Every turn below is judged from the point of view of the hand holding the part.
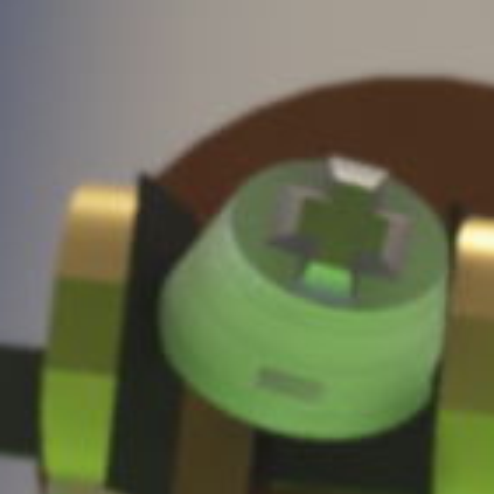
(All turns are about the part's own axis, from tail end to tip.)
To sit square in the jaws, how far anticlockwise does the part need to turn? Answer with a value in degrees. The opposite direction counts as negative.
-9
